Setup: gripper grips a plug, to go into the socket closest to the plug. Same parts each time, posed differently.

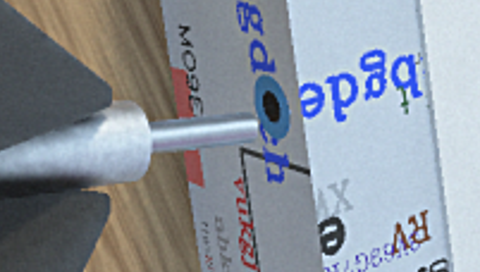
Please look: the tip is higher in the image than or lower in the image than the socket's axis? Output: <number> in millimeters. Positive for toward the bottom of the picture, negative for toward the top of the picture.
2
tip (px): x=252, y=126
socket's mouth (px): x=271, y=106

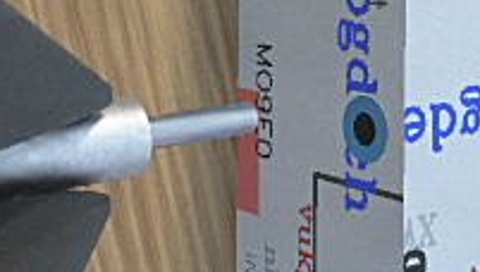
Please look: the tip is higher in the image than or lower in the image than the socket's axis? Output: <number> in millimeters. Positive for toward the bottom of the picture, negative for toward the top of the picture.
-3
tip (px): x=252, y=116
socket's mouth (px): x=364, y=129

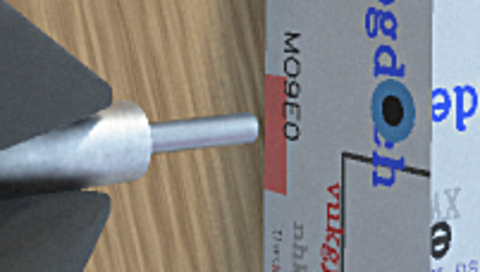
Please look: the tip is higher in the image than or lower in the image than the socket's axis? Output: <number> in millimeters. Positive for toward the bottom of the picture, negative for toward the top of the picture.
0
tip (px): x=252, y=126
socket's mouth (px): x=392, y=110

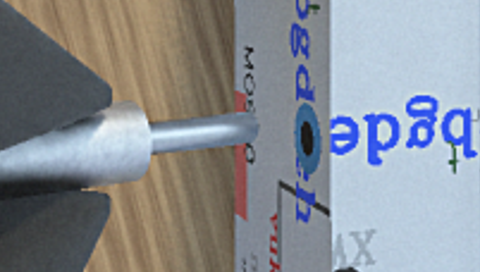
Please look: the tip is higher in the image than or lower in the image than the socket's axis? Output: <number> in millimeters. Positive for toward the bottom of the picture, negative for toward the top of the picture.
-2
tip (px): x=252, y=126
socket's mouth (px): x=307, y=138

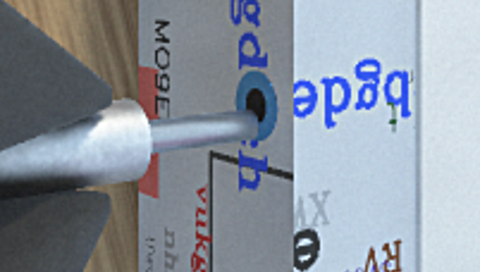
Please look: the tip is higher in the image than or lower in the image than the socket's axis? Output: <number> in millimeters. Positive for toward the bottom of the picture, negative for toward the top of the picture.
2
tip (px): x=253, y=124
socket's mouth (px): x=256, y=105

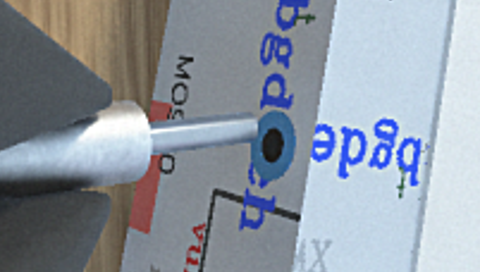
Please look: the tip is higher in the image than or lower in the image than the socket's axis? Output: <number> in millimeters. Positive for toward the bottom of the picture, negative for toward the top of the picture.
-2
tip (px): x=252, y=126
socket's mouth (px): x=272, y=145

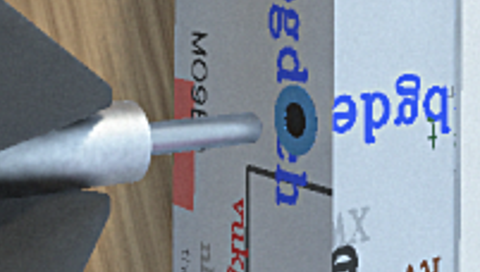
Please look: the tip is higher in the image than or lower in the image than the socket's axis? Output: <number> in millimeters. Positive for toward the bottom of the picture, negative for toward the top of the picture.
0
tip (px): x=255, y=127
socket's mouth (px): x=295, y=120
